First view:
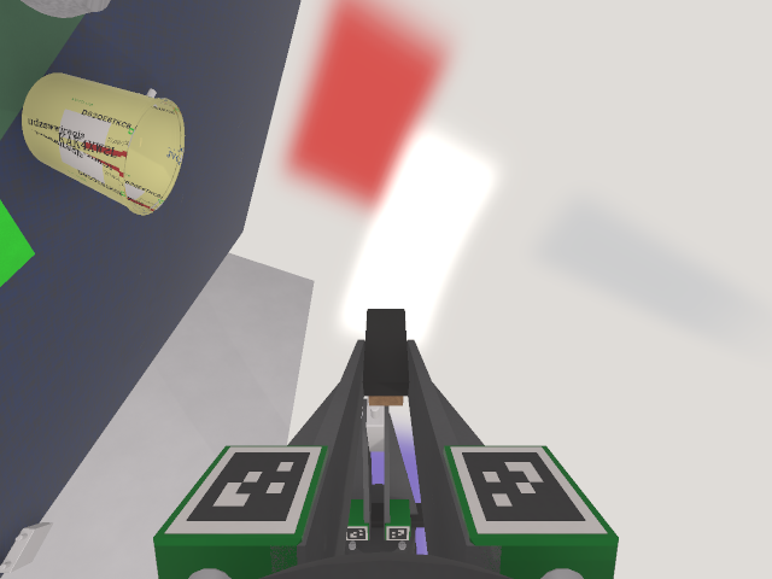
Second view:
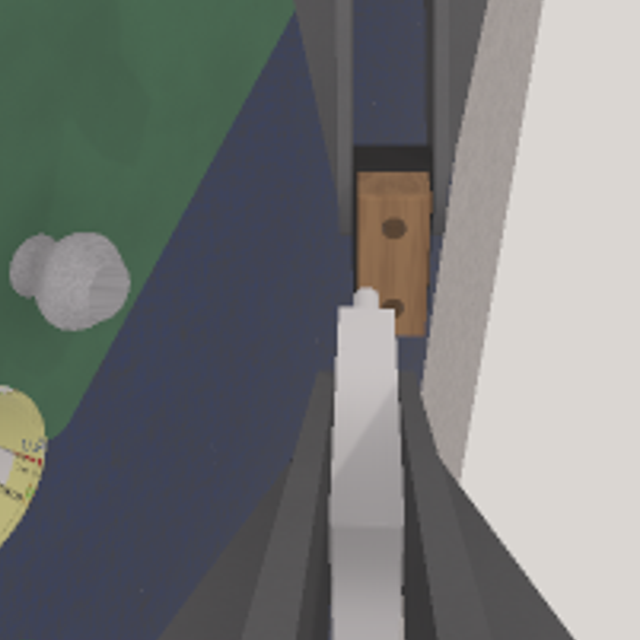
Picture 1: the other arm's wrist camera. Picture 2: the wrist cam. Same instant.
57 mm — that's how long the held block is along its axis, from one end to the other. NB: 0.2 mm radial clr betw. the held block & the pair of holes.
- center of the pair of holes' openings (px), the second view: (393, 270)
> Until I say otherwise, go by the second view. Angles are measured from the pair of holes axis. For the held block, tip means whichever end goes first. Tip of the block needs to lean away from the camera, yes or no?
Yes
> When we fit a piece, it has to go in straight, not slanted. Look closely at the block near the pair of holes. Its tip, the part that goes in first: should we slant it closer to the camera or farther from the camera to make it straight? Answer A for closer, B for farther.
B
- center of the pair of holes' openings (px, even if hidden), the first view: (386, 370)
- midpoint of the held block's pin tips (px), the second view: (365, 338)
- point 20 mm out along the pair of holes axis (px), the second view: (396, 323)
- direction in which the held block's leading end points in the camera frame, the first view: [0.00, -0.69, -0.72]
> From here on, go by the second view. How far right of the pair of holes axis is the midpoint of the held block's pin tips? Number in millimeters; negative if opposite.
-6.0
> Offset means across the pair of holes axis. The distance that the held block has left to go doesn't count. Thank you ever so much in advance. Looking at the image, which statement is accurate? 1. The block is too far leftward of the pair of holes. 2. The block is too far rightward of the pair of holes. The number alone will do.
1
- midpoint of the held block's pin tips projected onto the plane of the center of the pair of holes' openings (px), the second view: (365, 279)
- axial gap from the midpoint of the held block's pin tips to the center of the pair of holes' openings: 21.6 mm
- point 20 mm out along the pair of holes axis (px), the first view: (386, 390)
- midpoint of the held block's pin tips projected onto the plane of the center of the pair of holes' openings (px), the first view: (373, 366)
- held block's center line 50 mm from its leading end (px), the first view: (377, 422)
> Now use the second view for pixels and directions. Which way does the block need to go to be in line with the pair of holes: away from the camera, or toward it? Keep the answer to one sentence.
It needs to go toward the camera.
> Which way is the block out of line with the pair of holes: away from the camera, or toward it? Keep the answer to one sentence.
It is out of line away from the camera.
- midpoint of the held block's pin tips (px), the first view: (375, 387)
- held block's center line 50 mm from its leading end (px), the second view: (366, 557)
